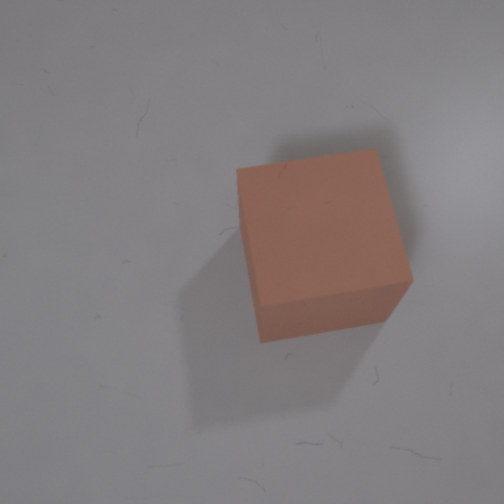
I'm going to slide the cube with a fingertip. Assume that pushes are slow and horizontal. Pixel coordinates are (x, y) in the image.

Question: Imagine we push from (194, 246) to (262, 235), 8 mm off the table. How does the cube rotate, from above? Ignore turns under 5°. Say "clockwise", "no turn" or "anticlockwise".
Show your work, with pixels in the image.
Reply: In the image, it goes mostly right.
The center of mass is at (315, 249). Projected to the push's height, it's at (312, 265).
The push's line passes above the center of mass.
Pushing right, above the center of mass, turns it clockwise.
Answer: clockwise
